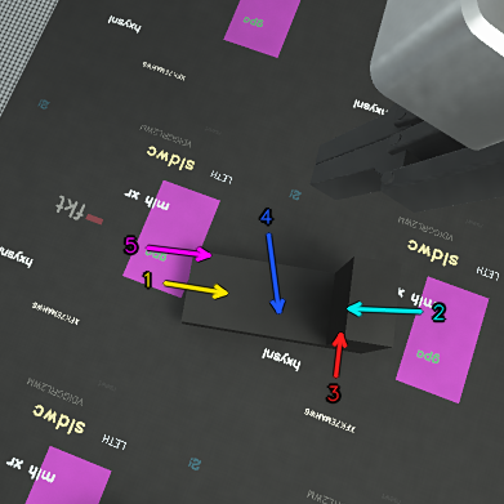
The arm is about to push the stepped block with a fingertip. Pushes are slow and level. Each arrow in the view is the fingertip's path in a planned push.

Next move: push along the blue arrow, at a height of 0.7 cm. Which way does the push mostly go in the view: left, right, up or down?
down

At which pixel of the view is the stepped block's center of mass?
[309, 303]

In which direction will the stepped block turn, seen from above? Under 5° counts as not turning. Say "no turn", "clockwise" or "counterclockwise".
counterclockwise
